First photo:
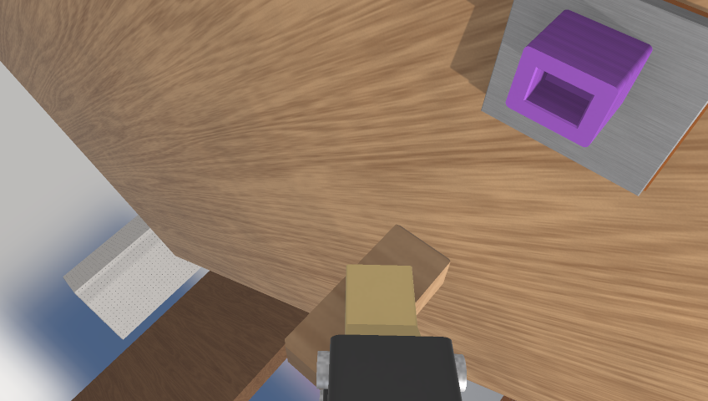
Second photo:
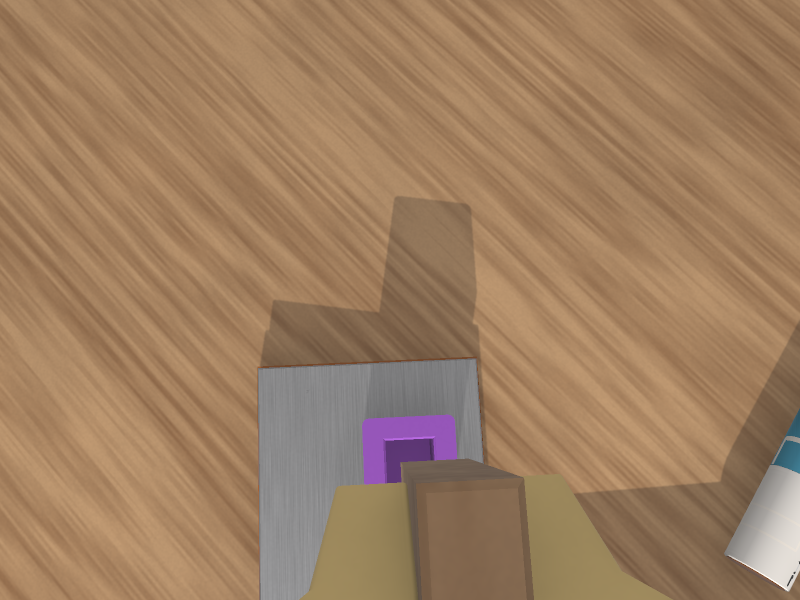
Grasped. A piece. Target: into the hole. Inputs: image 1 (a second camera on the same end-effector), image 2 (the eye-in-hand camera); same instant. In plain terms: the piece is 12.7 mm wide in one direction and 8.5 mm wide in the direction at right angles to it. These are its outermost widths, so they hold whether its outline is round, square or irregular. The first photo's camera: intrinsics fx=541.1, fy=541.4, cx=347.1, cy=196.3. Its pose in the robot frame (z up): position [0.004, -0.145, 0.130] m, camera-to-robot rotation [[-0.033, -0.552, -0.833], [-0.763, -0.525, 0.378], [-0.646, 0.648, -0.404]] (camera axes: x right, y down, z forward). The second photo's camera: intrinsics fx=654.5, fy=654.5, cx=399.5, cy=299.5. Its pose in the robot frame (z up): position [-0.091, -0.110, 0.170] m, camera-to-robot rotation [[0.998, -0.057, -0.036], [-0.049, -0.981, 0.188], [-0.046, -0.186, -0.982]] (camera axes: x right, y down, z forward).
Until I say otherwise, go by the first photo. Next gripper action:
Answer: It's lined up and straight, so slide it straight in.

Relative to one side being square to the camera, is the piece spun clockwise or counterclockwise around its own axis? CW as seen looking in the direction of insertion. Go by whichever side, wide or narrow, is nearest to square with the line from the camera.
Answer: counterclockwise
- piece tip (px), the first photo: (421, 251)
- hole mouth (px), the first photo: (556, 98)
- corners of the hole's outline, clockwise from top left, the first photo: (537, 68), (592, 95), (576, 126), (525, 100)
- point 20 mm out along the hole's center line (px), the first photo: (516, 142)
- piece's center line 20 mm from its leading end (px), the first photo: (357, 323)
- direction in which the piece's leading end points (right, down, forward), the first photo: [0.65, -0.60, 0.47]
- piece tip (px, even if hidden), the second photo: (437, 512)
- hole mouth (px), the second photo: (411, 474)
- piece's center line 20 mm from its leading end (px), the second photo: (457, 540)
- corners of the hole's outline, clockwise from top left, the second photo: (385, 440), (433, 438), (437, 508), (388, 511)
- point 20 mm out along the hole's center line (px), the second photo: (417, 482)
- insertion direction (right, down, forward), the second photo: [-0.04, 0.19, 0.98]
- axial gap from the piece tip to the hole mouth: 58.5 mm
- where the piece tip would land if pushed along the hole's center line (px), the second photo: (411, 477)
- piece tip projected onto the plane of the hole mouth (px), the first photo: (558, 99)
